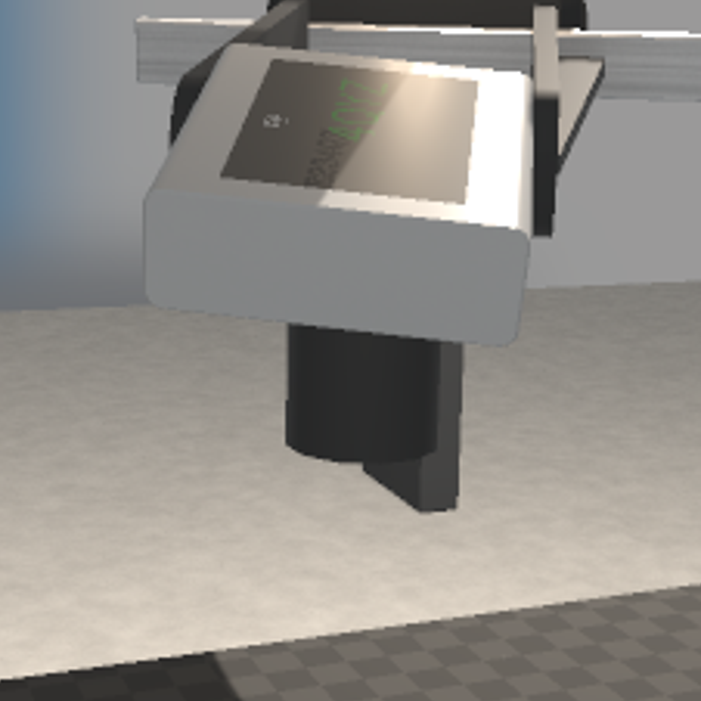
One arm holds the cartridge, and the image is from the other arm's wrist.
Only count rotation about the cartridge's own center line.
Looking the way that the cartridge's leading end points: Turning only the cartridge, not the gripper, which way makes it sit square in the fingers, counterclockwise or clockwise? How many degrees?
Clockwise, 5 deg
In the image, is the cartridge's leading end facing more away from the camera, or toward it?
Toward
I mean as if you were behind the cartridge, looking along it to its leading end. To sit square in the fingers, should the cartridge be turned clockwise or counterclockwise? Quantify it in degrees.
Clockwise, 5 deg
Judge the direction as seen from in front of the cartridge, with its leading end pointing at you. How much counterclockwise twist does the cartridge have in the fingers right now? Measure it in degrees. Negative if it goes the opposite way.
-5
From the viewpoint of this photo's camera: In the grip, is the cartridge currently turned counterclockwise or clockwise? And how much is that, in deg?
Clockwise, 5 deg
